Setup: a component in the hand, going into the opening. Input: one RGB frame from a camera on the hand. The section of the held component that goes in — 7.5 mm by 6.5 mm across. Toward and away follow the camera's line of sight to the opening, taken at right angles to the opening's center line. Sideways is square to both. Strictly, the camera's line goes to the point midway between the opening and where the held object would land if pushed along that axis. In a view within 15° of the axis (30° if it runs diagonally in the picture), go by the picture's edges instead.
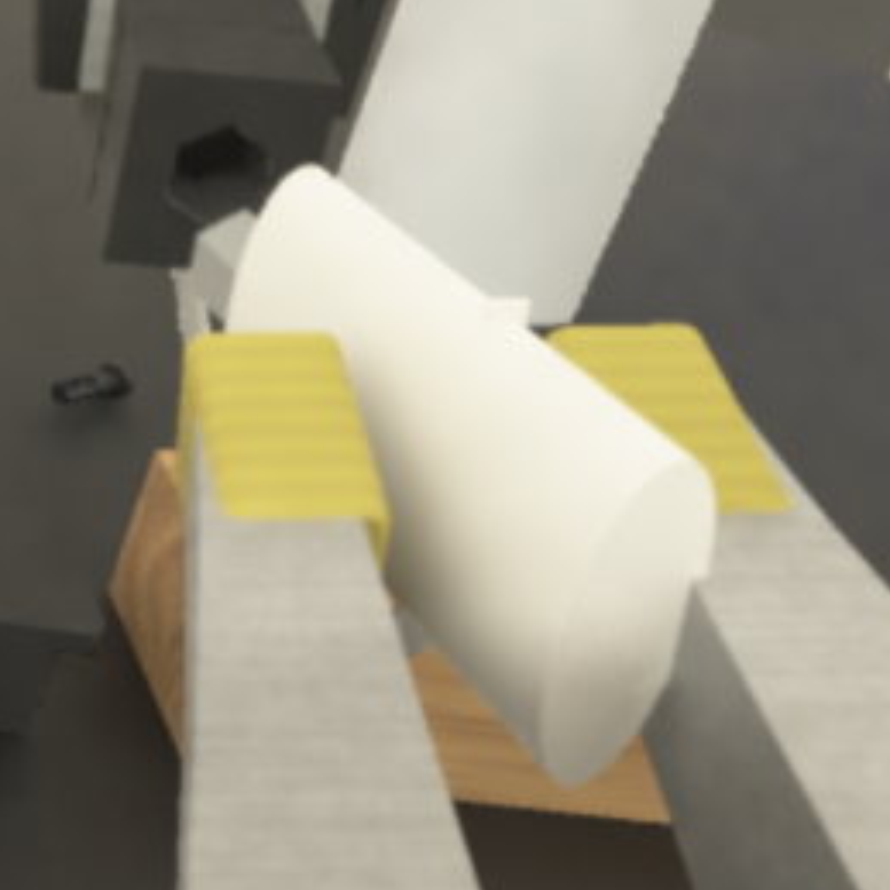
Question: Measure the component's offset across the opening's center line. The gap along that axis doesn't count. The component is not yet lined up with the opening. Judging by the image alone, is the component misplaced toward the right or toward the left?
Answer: Toward the left
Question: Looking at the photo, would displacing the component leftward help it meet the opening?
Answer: No
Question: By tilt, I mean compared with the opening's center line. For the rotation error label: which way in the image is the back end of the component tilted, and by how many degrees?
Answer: Right, 15°
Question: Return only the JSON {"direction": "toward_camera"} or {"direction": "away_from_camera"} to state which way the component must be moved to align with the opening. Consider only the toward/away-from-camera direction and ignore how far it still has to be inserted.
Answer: {"direction": "toward_camera"}
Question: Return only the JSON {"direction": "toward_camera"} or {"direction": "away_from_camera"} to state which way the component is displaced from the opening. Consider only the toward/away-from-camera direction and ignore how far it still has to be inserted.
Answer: {"direction": "away_from_camera"}
